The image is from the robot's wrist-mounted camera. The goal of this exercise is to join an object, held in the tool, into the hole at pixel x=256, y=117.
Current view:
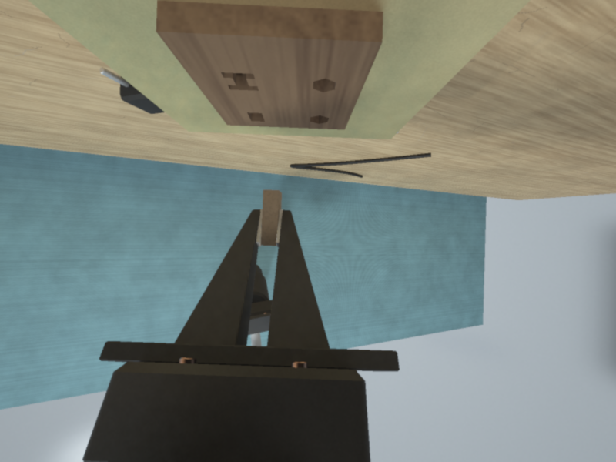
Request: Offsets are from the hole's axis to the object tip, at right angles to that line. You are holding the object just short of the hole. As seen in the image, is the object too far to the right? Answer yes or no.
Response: Yes
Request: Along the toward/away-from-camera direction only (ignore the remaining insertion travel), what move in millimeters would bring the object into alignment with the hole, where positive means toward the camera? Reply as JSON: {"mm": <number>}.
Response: {"mm": -20.6}
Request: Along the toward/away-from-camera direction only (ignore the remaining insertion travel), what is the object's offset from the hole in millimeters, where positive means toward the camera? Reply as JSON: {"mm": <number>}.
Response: {"mm": 20.6}
